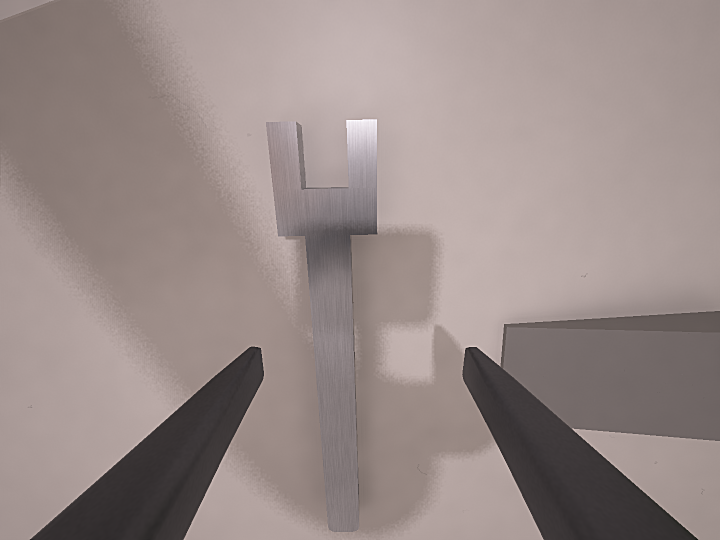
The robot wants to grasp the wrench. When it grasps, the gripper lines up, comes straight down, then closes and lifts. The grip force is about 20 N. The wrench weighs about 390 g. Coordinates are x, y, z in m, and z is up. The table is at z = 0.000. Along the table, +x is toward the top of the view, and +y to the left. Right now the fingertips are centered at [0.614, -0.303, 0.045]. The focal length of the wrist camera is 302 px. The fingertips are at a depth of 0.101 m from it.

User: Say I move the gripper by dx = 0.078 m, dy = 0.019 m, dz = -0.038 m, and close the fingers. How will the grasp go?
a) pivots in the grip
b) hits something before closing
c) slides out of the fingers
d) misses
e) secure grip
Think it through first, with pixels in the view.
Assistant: Open fingertips: [222, 122] and [401, 121]
Their height above the table: 0.007 m
Way in: clear.
The fingers overlap it by 0.004 m from their tips.
Width at the pads: 0.039 m
Once gripped, the pads press on it head-on.
Weight: about 390 g
Center of mass: [335, 350], 0.097 m horizontally from the middle of where it's gripped
That's more twist than the pads can resist.
Answer: a
